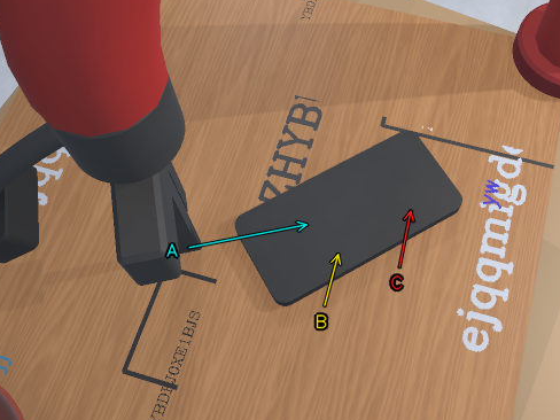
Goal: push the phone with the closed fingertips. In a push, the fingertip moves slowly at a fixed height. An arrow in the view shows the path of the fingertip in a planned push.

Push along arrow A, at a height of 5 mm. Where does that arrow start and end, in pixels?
From (188, 247) to (306, 224)

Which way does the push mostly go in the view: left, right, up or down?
right

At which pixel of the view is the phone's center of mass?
(348, 214)

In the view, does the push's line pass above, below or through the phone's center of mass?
Through it

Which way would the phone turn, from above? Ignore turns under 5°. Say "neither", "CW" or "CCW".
neither
